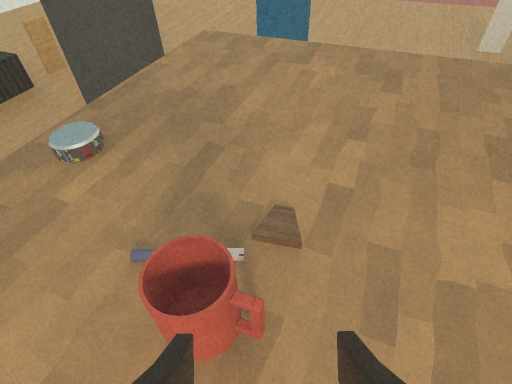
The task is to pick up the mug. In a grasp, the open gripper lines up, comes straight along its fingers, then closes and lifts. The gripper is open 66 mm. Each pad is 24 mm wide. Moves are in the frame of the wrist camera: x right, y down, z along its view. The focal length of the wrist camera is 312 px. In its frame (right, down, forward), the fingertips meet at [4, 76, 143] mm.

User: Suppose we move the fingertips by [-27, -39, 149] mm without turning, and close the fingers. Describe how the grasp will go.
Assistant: It slips out as the fingers close.

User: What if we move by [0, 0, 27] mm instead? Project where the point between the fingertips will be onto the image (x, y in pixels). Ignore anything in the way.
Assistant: [263, 331]

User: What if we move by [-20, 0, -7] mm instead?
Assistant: [220, 365]

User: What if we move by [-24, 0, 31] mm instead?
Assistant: [220, 328]

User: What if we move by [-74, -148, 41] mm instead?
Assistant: [138, 71]

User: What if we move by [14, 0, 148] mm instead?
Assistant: [275, 273]

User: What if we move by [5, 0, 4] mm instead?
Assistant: [274, 353]
